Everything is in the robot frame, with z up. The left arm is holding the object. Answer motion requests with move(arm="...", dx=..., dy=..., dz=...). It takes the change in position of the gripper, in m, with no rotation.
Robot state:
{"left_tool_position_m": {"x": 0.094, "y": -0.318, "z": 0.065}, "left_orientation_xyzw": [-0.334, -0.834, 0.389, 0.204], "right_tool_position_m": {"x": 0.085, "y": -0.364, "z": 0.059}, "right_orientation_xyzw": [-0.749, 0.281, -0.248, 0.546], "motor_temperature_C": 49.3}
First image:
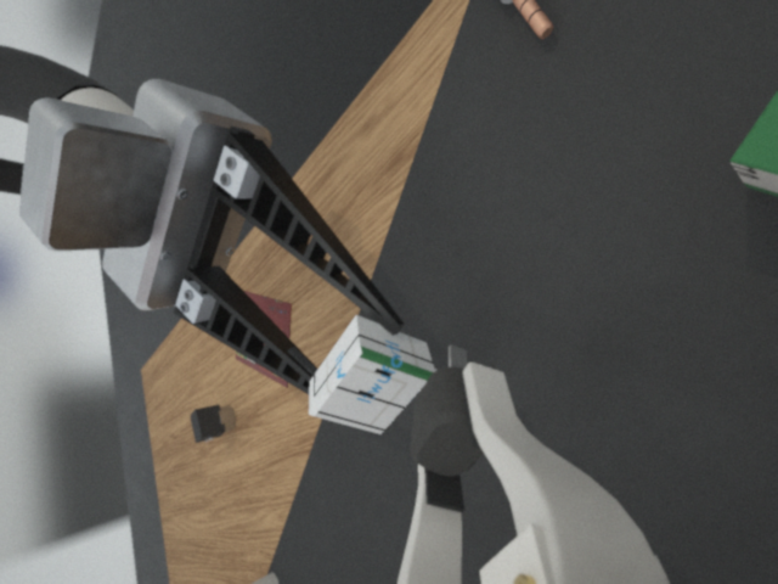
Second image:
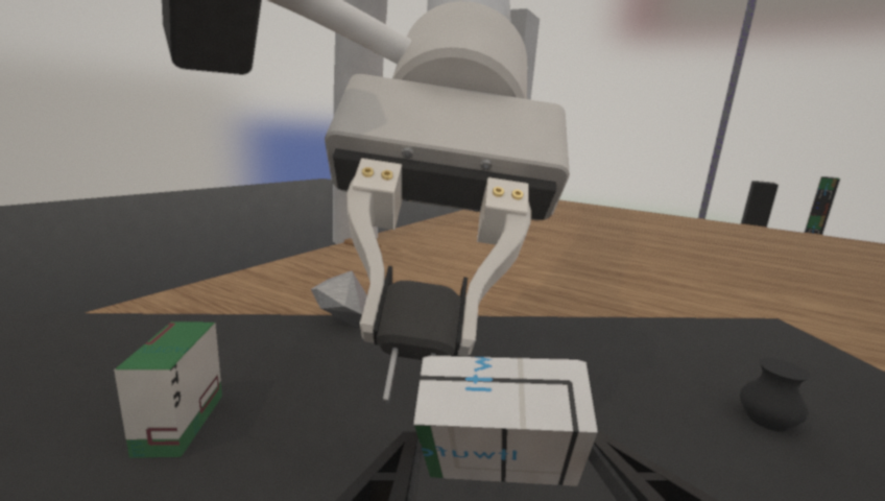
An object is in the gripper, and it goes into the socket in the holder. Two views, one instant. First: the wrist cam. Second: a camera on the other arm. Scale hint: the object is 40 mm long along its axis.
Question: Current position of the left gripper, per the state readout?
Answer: {"x": 0.094, "y": -0.318, "z": 0.065}

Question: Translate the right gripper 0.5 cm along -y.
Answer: move(arm="right", dx=0.000, dy=-0.005, dz=0.000)
